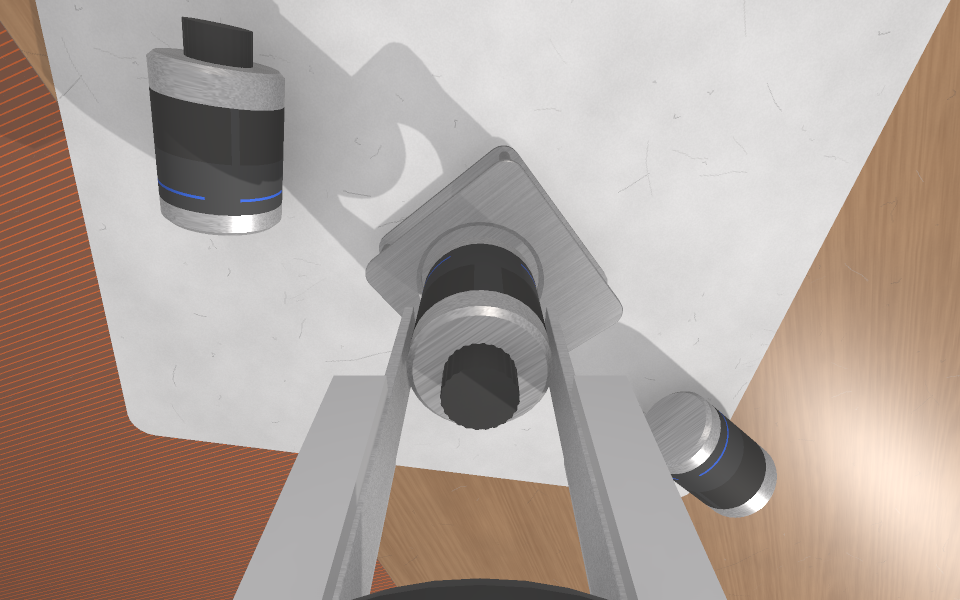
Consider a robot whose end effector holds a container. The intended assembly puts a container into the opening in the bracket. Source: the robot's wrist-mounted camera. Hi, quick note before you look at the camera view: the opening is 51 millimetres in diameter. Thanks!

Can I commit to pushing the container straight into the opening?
Yes. It's lined up and straight, so slide it straight in.

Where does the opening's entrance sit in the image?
[480, 283]

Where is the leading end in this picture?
[479, 286]

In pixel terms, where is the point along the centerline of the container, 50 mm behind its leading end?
[479, 353]

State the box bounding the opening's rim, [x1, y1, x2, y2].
[421, 226, 539, 333]

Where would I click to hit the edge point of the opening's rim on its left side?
[421, 282]

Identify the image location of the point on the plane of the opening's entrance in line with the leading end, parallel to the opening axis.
[480, 279]

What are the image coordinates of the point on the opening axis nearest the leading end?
[480, 290]
